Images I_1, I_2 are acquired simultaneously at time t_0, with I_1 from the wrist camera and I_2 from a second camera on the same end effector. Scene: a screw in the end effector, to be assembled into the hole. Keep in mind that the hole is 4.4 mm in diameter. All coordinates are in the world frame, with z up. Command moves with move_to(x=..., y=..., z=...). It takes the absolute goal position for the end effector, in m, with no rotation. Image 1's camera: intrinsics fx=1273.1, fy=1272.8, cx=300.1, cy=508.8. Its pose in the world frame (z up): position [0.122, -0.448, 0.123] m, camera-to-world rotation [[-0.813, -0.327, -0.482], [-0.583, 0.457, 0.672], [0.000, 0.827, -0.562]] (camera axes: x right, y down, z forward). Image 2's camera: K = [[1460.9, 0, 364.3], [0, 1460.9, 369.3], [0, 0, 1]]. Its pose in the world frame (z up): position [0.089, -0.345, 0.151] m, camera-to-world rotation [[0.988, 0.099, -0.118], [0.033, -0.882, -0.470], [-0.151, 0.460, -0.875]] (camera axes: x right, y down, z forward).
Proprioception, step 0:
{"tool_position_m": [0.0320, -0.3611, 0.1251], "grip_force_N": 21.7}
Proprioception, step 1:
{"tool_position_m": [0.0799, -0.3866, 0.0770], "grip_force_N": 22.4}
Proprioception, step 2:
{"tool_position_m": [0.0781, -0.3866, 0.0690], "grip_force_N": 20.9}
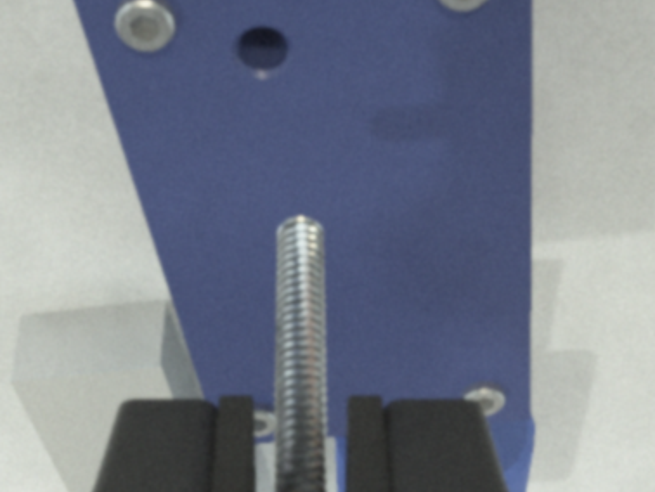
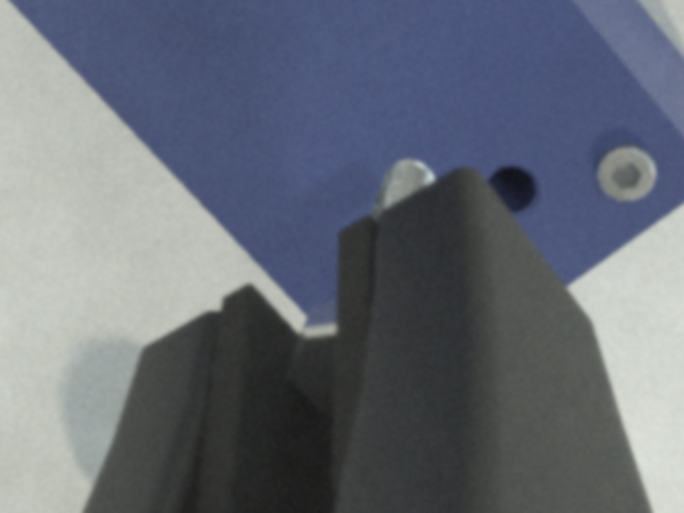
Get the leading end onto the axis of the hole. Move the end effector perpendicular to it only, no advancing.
move_to(x=0.0856, y=-0.3915, z=0.0690)
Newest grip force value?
20.9 N
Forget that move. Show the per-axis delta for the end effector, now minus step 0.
[0.0461, -0.0255, -0.0561]
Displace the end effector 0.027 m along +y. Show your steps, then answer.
Now at [0.0781, -0.3866, 0.0690]
Move by [0.0000, 0.0270, 0.0000]
x: 0.0781 + 0.0000 = 0.0781
y: -0.3866 + 0.0270 = -0.3596
z: 0.0690 + 0.0000 = 0.0690
=> move_to(x=0.0781, y=-0.3596, z=0.0690)
